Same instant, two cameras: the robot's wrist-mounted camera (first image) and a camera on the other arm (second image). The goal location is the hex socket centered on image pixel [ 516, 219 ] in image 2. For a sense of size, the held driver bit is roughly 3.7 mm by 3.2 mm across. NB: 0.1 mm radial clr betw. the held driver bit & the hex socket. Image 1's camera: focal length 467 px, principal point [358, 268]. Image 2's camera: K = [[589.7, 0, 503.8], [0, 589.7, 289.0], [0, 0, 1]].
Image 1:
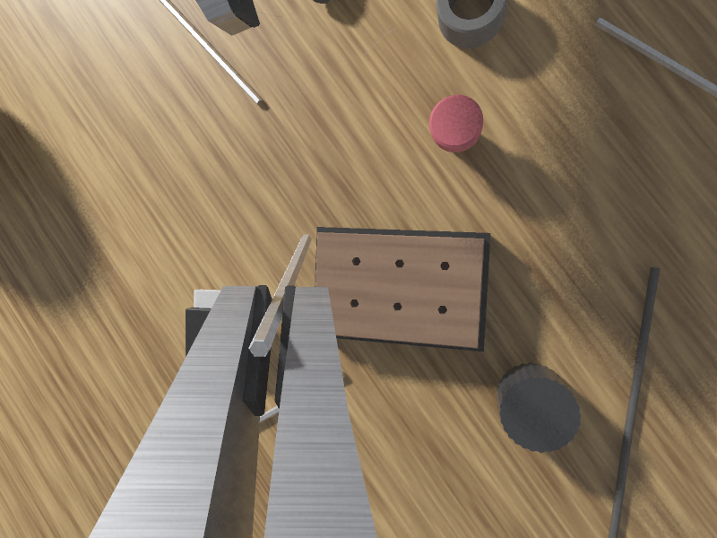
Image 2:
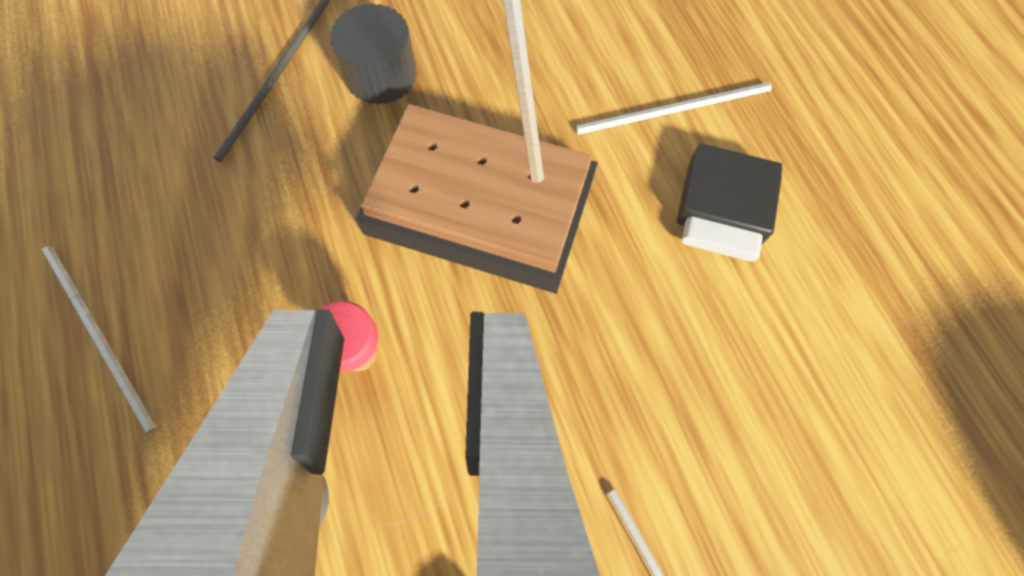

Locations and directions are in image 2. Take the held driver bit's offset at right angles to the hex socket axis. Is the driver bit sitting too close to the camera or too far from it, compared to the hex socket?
Too close

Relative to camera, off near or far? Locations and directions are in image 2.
Near

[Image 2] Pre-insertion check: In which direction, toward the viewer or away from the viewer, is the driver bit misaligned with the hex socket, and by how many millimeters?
Toward the viewer, 9.9 mm

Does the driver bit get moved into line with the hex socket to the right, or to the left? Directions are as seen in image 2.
left

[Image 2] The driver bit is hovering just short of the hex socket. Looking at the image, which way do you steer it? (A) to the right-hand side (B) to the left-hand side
B

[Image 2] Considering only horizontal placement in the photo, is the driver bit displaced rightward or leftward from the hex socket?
It's displaced rightward.

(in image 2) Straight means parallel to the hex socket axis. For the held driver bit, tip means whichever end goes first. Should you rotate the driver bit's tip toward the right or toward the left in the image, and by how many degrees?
Toward the left, 11°

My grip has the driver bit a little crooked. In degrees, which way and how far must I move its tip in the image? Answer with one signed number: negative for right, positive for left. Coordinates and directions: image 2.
11°

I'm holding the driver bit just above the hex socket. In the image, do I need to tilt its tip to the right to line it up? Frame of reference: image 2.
No

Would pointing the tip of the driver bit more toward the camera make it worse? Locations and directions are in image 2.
Yes

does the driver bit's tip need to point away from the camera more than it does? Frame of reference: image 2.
yes
